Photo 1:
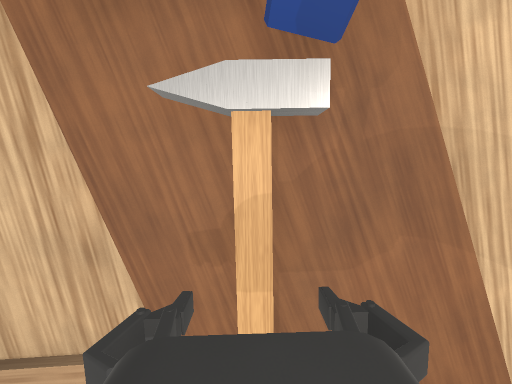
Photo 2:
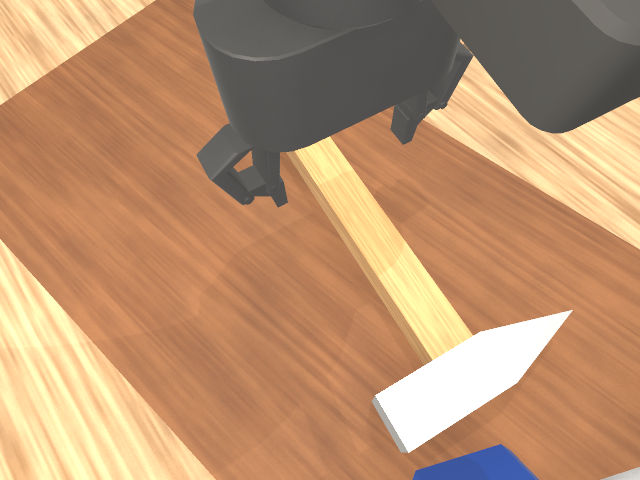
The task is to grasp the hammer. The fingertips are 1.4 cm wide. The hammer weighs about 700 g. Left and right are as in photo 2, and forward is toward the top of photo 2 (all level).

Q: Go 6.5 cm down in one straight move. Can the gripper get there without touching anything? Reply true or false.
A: false
